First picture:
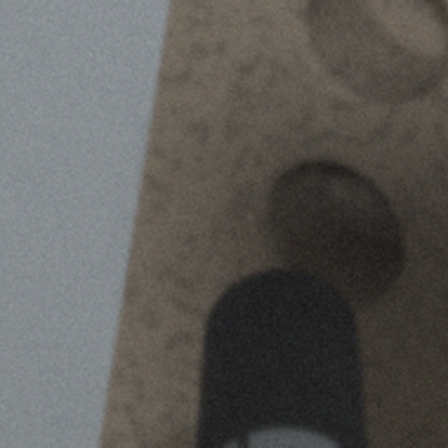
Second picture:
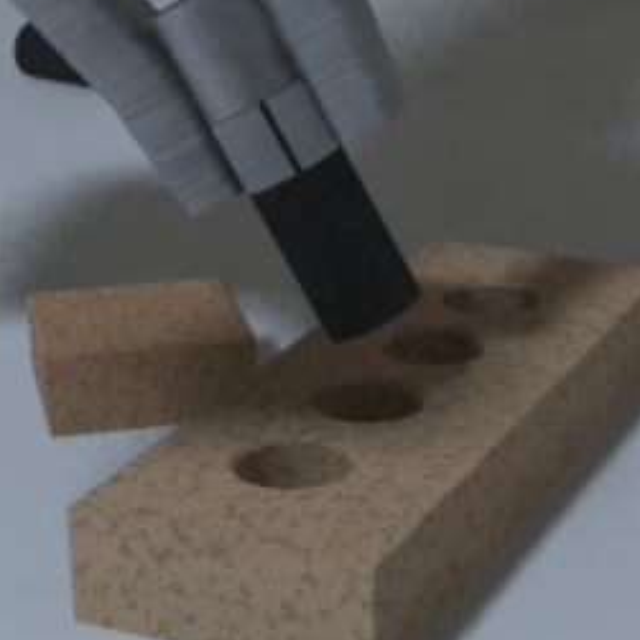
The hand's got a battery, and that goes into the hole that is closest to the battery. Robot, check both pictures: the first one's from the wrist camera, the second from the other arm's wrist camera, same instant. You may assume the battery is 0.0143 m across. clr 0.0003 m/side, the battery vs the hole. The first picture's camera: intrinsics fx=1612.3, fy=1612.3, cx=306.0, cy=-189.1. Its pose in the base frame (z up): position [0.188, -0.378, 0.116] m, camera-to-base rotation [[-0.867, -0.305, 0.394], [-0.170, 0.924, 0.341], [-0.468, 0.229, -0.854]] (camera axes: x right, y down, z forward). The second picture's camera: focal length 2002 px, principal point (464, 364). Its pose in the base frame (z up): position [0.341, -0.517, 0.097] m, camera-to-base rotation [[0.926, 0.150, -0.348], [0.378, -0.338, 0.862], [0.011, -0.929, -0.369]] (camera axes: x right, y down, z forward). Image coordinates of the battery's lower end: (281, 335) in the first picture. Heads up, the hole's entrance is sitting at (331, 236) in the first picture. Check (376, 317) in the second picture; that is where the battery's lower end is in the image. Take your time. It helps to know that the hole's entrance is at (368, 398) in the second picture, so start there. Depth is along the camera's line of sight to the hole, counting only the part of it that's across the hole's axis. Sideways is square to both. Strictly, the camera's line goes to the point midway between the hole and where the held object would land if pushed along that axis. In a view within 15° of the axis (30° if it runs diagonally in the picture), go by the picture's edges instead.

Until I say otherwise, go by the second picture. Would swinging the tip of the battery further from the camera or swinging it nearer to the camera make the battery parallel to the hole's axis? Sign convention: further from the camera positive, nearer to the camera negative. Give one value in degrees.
8
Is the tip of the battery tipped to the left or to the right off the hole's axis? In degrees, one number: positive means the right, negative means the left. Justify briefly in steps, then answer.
Tip at (376, 317)
30 mm back along its center line: (270, 125)
If it were straight, that would be at (375, 104)
The difference has a component of 106.1 px to the left
At about 7.54 px/mm, that's 106.1 / 7.54 = 14.1 mm
Its rear end leans asin(14.1 / 30) = 28° that way, so its tip points to the right
Answer: 28
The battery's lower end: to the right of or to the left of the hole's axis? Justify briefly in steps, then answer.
Tip at (376, 317), hole at (368, 398)
Gap along the axis ≈ 10.0 mm
Pushed straight in, it lands at (377, 385)
Its miss has a component of 8.9 px to the right
Scale that way ≈ 7.25 px/mm
Offset = 8.9 / 7.25 = 1.2 mm
Answer: Right
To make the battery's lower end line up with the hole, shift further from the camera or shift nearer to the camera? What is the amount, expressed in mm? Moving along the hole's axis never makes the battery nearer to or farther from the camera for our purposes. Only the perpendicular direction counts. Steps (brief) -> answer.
The second picture: tip at (376, 317), hole at (368, 398)
The first picture: tip at (281, 335), hole at (331, 236)
Let g be the gap along the axis, d the offset away from the second picture's camera, and s the offset to the right in the second picture
s ≈ 1.2 mm
In the second picture it looks 11.1 mm out along the axis: 0.92 g + 0.39 d = 11.1
In the first picture it looks 3.1 mm across the axis (down is positive): 0.79 d - 0.61 s = 3.1
Solving: g = 10.0 mm, d = 4.9 mm
Answer: 4.9 mm nearer
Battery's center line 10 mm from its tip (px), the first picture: (281, 402)
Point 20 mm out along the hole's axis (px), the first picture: (225, 342)
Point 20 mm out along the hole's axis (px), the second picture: (367, 260)
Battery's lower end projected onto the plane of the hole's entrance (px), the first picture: (330, 283)
